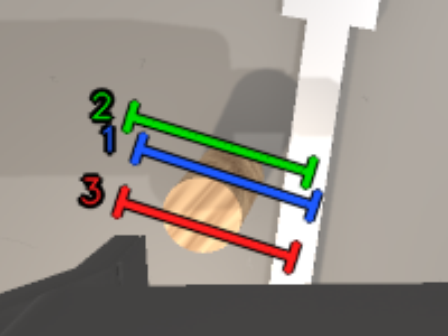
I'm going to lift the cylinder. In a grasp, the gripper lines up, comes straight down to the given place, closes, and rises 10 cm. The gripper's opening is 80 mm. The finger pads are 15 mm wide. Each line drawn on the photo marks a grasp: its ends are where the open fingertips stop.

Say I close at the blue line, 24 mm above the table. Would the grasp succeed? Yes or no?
Yes
